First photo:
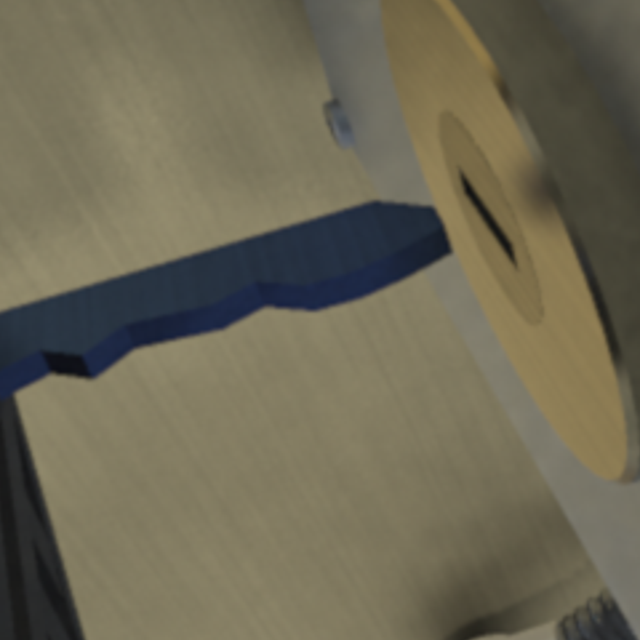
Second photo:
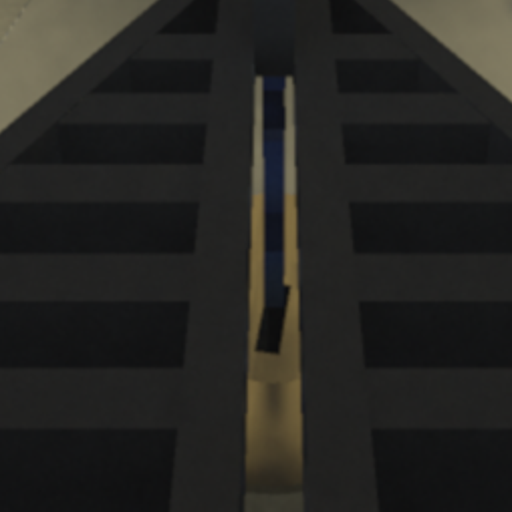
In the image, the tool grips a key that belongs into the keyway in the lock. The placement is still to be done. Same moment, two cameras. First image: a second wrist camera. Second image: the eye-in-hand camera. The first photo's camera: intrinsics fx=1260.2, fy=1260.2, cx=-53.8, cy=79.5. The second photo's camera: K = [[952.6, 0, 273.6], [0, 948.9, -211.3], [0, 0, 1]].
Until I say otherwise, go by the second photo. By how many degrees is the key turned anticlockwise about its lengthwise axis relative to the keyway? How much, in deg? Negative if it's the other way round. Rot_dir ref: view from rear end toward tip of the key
9
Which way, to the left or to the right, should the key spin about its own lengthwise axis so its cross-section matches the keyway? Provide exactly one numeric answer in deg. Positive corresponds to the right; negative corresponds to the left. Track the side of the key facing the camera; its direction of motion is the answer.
-9
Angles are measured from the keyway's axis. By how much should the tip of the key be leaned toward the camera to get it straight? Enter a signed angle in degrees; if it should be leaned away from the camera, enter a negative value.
-5°
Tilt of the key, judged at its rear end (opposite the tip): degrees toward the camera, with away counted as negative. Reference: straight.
-5°
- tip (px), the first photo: (444, 229)
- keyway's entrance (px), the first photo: (487, 216)
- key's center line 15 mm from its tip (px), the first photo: (195, 301)
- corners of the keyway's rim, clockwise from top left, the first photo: (457, 163), (513, 243), (519, 273), (464, 192)
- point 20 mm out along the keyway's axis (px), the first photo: (158, 328)
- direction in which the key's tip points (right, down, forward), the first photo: [0.92, -0.32, -0.23]
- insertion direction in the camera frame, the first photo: [0.92, -0.35, -0.15]
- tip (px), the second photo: (273, 297)
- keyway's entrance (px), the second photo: (273, 317)
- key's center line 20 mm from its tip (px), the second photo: (273, 122)
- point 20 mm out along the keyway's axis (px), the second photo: (273, 158)
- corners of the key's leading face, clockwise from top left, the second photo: (263, 288), (283, 288), (284, 307), (263, 307)
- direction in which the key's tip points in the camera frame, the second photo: [0.00, 0.95, 0.32]
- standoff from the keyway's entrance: 2 mm
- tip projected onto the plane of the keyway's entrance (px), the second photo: (273, 316)
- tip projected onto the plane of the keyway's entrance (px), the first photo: (486, 215)
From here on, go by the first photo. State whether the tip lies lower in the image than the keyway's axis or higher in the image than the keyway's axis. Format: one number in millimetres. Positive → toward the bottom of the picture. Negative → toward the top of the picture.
0
